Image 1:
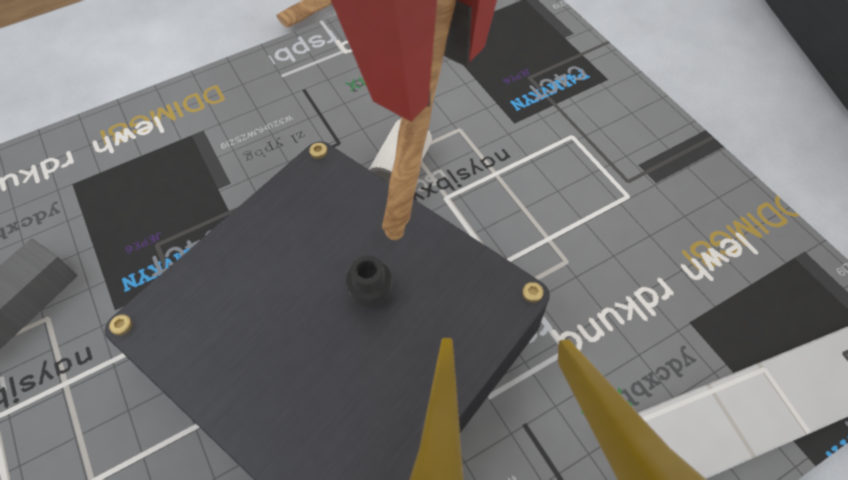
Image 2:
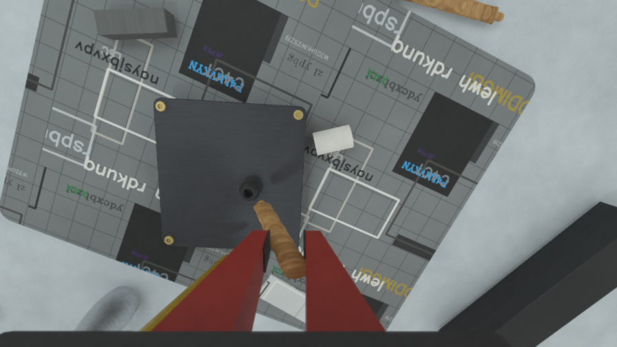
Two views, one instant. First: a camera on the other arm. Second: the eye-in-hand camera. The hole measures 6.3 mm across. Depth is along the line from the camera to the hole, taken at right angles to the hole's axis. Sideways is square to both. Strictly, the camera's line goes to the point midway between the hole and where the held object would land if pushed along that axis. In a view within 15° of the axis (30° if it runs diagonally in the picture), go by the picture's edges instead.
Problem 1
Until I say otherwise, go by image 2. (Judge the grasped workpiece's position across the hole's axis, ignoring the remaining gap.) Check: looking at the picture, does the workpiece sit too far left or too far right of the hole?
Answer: Too far right
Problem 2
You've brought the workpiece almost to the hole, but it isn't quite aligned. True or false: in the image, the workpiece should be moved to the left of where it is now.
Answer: True
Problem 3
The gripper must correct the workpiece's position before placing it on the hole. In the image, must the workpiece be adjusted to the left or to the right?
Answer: To the left
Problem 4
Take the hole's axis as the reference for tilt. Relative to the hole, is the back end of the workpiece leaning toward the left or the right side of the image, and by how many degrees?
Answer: Toward the right side, 16 degrees
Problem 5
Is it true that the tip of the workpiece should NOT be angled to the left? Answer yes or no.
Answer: yes
